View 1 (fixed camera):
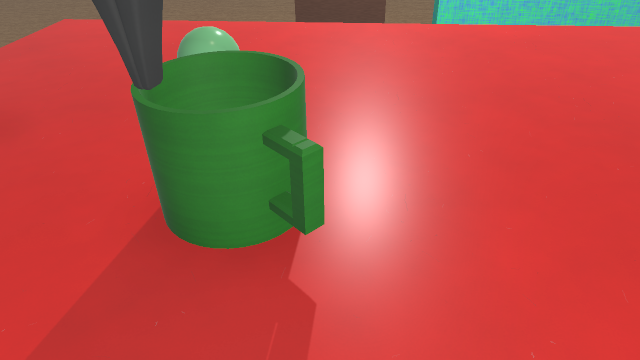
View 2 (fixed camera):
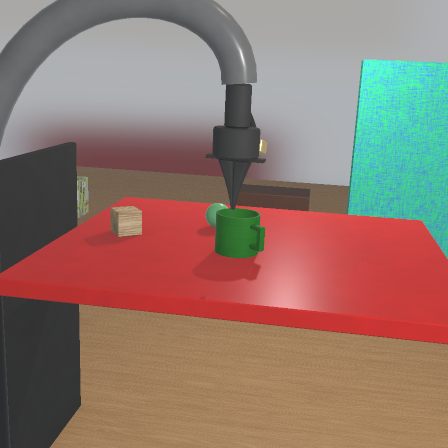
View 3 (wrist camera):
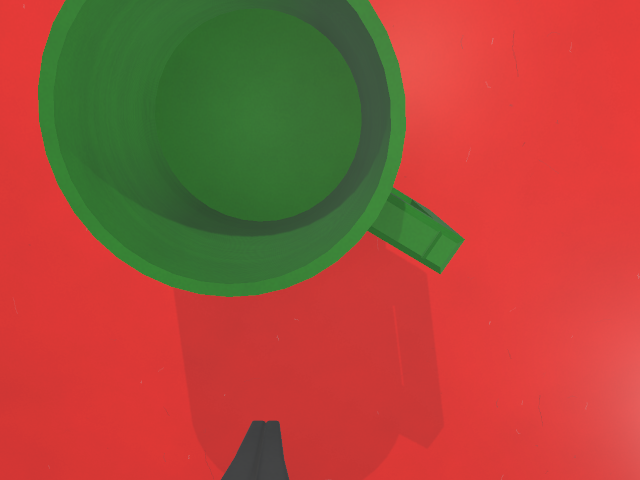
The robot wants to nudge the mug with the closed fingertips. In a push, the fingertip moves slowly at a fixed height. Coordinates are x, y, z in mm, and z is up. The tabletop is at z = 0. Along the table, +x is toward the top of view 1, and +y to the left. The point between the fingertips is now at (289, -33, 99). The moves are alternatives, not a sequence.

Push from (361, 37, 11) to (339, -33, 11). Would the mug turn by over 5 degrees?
Yes

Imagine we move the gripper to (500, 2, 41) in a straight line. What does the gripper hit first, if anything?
The mug

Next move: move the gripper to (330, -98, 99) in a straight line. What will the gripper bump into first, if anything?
Nothing

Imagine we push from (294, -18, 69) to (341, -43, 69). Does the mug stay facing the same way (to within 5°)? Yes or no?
Yes

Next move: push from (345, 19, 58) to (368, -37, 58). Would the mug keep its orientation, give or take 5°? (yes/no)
no

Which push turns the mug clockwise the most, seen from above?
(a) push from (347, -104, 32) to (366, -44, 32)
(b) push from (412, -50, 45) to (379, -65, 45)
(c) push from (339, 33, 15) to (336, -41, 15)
(b)
